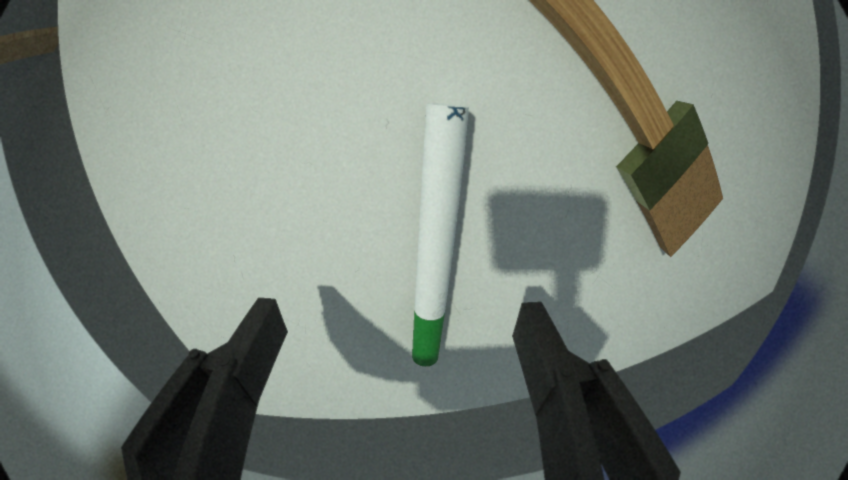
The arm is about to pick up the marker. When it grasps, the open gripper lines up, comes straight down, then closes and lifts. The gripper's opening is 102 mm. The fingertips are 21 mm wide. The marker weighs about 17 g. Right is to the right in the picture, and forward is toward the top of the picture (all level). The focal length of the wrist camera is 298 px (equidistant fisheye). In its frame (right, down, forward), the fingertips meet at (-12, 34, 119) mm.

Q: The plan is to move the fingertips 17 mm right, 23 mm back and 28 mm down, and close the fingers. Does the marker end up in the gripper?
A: Yes.

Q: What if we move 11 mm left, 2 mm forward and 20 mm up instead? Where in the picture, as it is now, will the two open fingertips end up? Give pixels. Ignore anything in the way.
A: (242, 342) and (502, 354)

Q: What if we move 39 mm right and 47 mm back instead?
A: (377, 382) and (563, 373)

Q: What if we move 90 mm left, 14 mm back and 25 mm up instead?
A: (144, 347) and (300, 384)

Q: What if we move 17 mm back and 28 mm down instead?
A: (308, 303) and (497, 306)
